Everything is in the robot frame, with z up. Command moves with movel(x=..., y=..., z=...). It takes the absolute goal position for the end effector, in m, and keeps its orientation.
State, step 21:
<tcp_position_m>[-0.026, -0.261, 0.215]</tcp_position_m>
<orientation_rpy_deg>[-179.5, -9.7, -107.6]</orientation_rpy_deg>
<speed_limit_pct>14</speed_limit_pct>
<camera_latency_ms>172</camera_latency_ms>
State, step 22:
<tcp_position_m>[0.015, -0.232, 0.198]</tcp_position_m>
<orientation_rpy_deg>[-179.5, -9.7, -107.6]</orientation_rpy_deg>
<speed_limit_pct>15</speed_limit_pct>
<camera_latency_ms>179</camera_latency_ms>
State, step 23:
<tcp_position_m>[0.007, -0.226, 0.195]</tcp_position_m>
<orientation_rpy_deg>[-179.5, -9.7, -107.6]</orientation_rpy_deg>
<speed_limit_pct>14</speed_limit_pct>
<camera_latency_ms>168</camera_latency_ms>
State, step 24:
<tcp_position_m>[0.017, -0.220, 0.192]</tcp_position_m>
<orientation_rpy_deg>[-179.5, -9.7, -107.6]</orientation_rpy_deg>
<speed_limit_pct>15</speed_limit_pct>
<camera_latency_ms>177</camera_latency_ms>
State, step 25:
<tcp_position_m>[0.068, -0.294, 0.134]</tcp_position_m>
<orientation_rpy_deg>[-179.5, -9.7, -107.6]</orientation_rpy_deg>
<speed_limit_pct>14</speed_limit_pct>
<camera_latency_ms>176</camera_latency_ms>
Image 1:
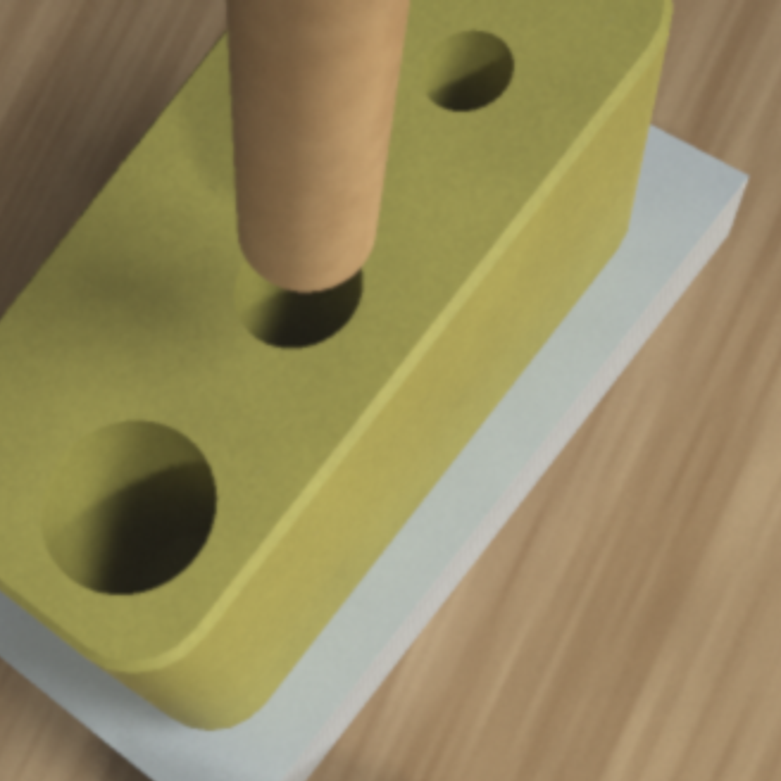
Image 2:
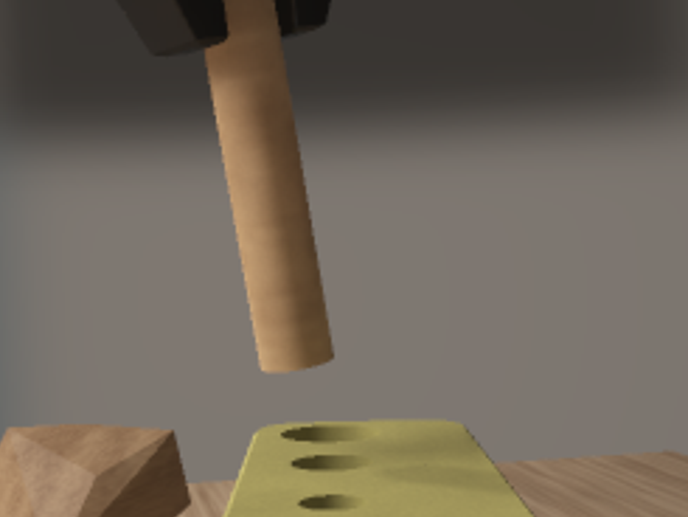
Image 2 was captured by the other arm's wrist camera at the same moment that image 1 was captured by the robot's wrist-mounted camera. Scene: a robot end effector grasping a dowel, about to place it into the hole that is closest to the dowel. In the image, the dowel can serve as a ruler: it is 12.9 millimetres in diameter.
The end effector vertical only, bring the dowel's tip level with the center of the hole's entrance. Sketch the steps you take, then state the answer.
Now at [0.068, -0.294, 0.134]
Move by [0.000, 0.000, -0.017]
x: 0.068 + 0.000 = 0.068
y: -0.294 + 0.000 = -0.294
z: 0.134 - 0.017 = 0.117
Answer: movel(x=0.068, y=-0.294, z=0.117)

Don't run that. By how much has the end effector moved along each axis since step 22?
[0.053, -0.062, -0.064]
